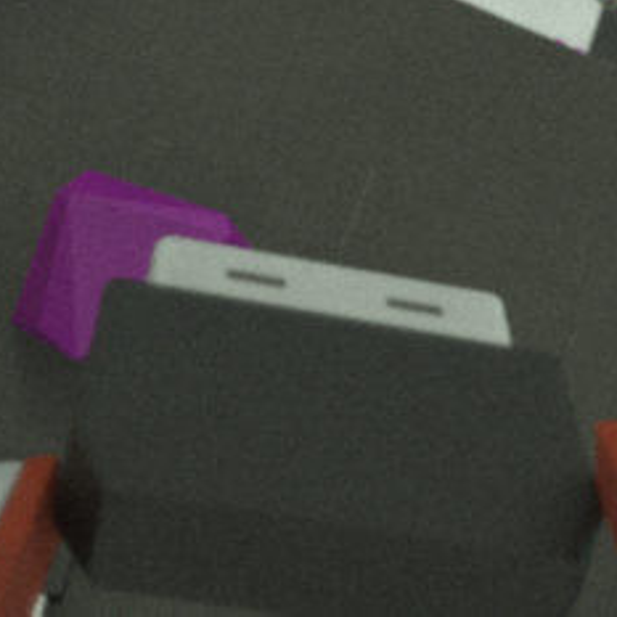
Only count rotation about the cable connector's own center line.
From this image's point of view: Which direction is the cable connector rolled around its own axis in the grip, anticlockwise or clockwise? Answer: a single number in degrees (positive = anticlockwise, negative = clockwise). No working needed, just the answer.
-15
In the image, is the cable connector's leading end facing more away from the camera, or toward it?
Away
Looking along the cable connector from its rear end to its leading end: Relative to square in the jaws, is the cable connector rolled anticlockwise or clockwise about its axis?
Clockwise
